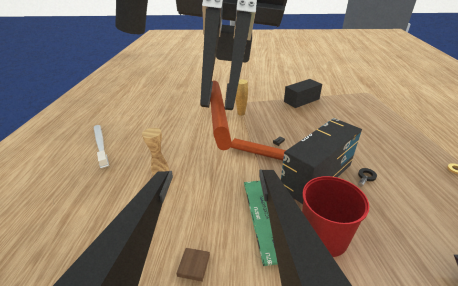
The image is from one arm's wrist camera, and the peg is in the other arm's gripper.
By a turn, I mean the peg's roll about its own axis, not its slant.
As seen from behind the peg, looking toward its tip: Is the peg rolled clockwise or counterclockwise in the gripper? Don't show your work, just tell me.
Clockwise

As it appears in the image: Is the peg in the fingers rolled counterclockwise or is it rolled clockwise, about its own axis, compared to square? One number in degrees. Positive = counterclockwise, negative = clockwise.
21

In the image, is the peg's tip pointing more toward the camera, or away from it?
Toward

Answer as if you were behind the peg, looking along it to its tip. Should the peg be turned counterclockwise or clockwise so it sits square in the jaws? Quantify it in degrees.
21 degrees counterclockwise

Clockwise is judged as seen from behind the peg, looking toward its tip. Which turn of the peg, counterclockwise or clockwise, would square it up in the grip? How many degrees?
21 degrees counterclockwise
